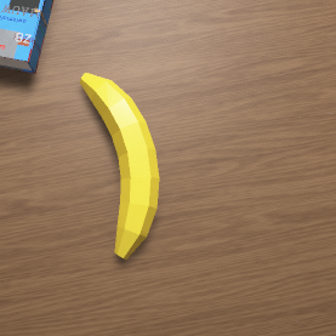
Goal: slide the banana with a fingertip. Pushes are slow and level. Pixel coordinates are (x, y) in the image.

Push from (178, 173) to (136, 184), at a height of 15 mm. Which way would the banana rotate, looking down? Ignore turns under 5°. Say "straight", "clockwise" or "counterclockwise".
clockwise
